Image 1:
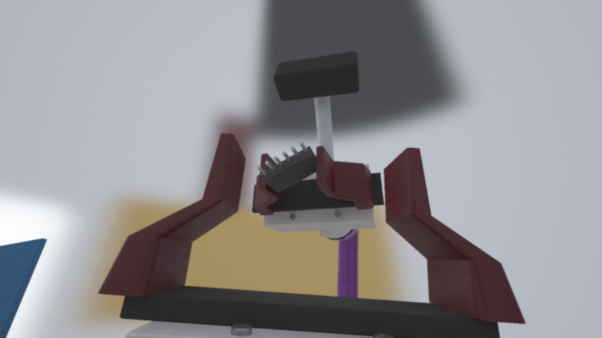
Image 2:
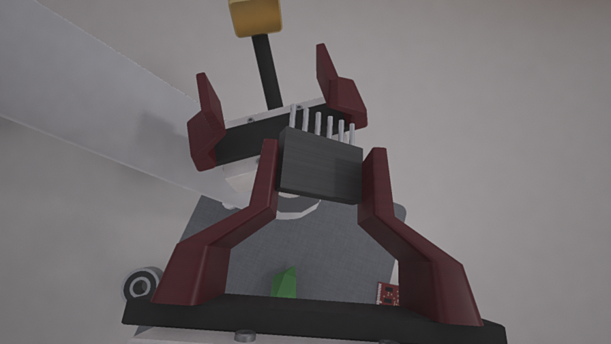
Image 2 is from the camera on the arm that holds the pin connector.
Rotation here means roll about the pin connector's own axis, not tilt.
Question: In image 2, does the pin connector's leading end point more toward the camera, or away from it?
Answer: away
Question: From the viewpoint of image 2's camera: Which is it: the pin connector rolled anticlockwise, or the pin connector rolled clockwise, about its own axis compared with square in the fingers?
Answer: clockwise
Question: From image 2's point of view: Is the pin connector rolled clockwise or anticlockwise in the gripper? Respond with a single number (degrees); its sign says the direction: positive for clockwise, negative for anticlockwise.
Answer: 25
